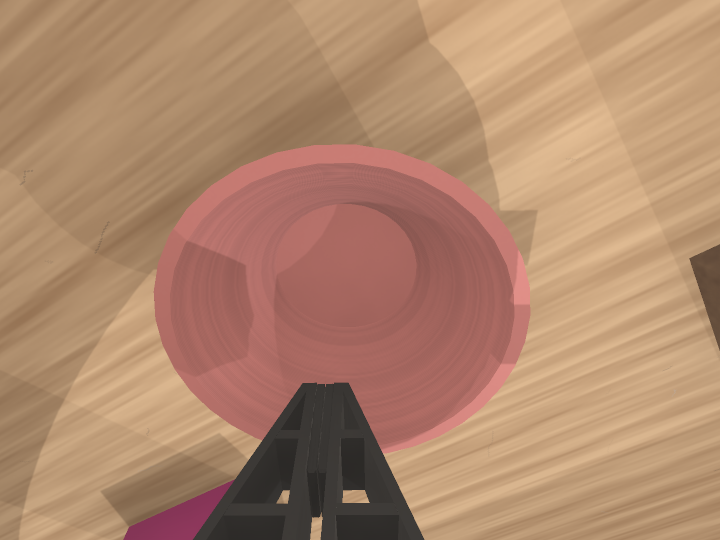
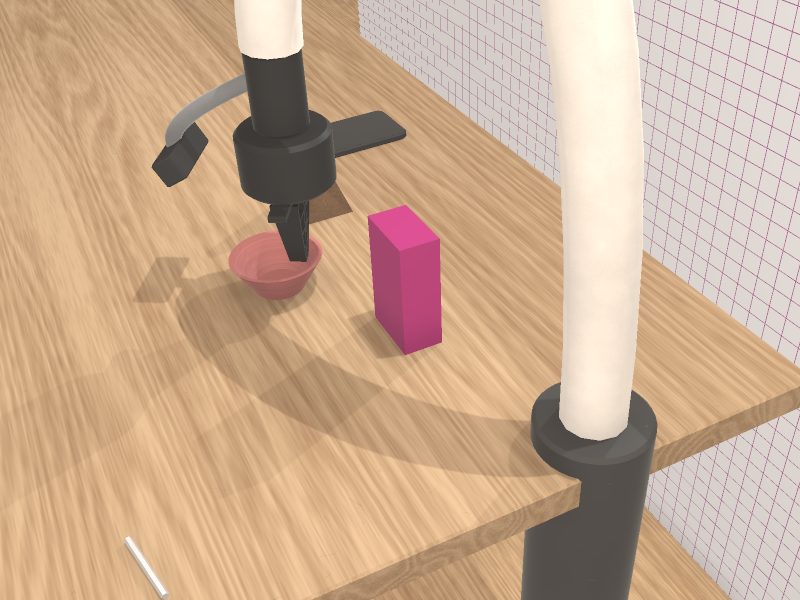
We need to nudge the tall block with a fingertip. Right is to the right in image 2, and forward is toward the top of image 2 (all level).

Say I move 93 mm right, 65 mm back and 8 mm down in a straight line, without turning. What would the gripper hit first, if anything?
The bowl
